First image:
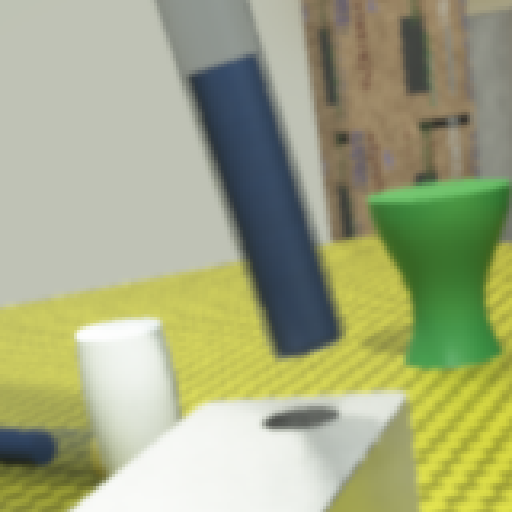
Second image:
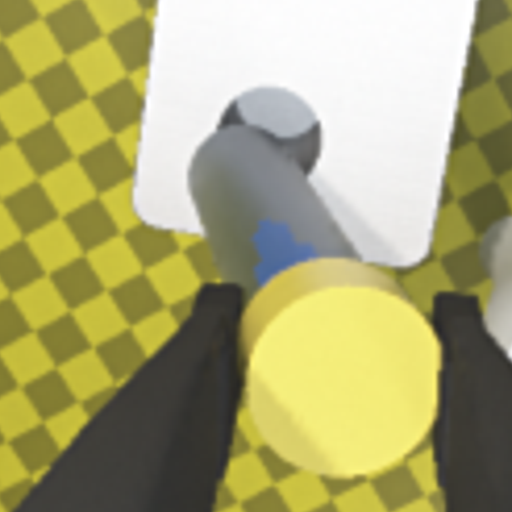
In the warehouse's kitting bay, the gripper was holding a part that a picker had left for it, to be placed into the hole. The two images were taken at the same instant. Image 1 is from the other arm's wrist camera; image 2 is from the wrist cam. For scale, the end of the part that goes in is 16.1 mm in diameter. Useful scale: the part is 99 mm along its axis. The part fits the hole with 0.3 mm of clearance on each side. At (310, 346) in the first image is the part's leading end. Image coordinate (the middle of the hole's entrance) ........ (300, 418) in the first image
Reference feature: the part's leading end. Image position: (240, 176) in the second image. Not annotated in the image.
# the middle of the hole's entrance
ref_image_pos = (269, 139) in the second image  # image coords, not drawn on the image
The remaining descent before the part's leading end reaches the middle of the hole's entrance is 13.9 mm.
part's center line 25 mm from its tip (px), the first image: (271, 224)
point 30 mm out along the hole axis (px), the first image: (278, 271)
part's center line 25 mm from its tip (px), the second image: (259, 213)
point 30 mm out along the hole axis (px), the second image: (259, 180)
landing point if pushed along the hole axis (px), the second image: (246, 157)
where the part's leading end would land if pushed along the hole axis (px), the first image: (319, 412)
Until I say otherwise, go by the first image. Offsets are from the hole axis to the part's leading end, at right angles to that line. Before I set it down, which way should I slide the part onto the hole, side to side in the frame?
Left
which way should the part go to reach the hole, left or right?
left
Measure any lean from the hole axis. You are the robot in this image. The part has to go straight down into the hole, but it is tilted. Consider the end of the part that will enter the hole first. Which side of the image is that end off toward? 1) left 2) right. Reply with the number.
2
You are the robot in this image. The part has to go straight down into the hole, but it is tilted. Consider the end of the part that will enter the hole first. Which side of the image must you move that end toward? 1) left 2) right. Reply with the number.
1
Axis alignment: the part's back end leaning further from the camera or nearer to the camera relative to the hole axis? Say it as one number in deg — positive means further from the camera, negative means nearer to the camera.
1
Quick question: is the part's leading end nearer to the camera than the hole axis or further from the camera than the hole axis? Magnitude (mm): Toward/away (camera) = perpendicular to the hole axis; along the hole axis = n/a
2 mm further
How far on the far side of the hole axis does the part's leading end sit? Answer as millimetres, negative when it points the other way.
2
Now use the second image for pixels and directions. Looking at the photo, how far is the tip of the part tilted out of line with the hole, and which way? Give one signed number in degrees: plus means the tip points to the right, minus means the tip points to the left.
-9°
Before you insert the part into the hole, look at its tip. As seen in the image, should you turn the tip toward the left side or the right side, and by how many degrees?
The right side, 9 degrees
